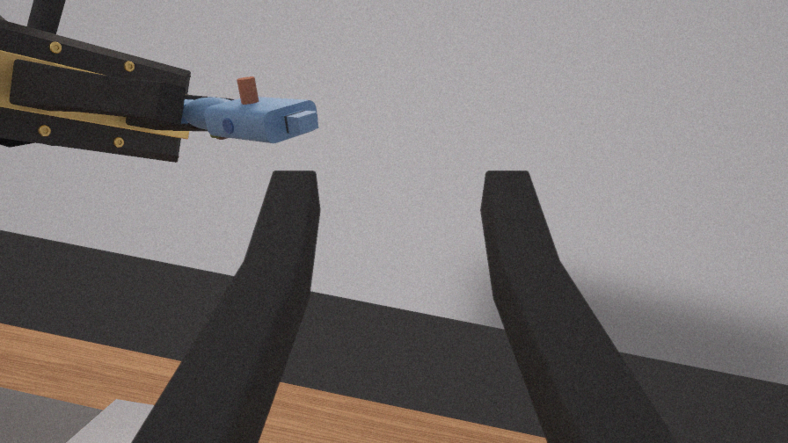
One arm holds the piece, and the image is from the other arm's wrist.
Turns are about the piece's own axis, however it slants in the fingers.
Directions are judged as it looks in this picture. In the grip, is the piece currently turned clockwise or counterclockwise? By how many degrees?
counterclockwise, 23°
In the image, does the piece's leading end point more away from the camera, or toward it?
toward
